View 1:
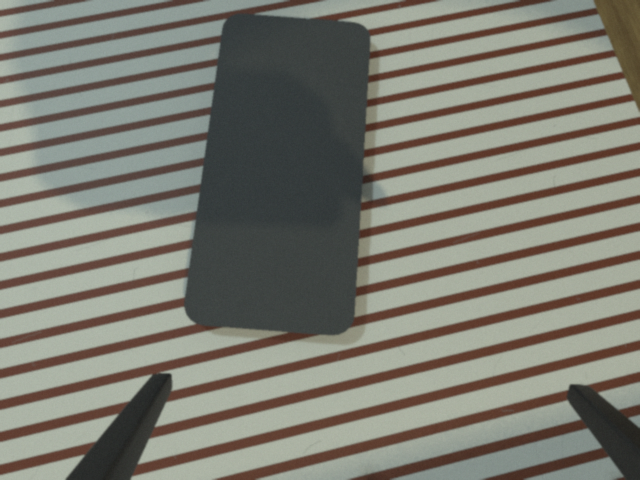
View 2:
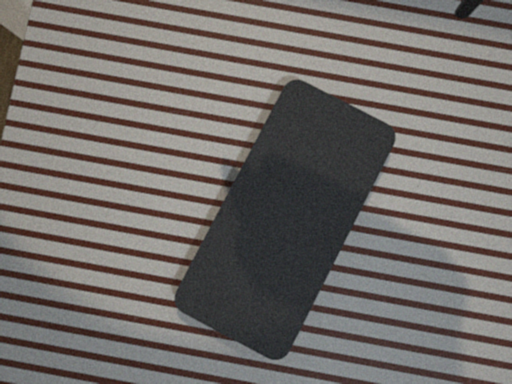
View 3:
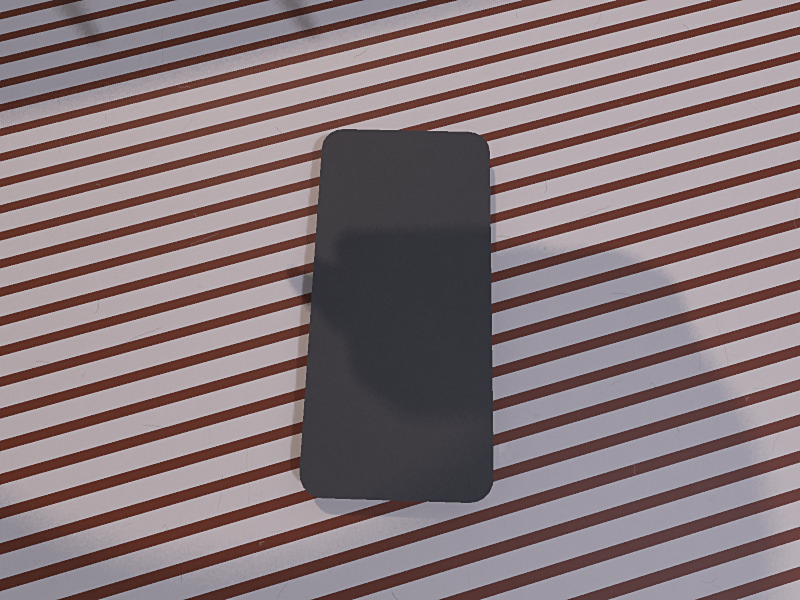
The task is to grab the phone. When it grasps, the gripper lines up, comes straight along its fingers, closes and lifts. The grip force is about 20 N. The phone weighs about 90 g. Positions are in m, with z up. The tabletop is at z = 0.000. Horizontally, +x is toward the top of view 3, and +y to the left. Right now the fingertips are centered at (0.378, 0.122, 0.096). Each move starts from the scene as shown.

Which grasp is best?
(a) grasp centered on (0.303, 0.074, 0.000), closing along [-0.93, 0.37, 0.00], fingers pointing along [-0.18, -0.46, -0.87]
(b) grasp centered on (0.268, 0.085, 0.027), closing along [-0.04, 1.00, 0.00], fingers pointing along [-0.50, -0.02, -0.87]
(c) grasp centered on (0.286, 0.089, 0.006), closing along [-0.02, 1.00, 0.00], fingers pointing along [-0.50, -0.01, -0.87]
(c)

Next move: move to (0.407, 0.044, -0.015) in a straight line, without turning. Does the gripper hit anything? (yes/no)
yes

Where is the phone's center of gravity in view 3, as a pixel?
(401, 302)
